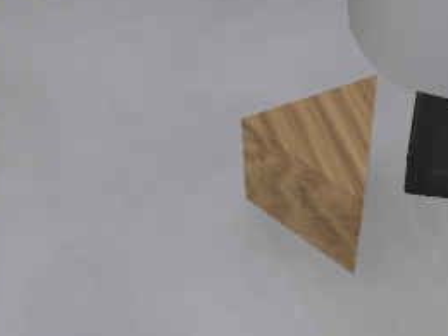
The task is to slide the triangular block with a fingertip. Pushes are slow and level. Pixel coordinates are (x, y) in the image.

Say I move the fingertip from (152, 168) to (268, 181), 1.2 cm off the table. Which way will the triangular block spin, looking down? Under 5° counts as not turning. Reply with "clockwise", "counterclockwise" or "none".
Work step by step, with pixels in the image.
In the image, it goes mostly right.
The center of mass is at (324, 171). Projected to the push's height, it's at (323, 188).
The push's line passes through the center of mass.
Pushing right, through the center of mass, slides it with almost no turn.
Answer: none
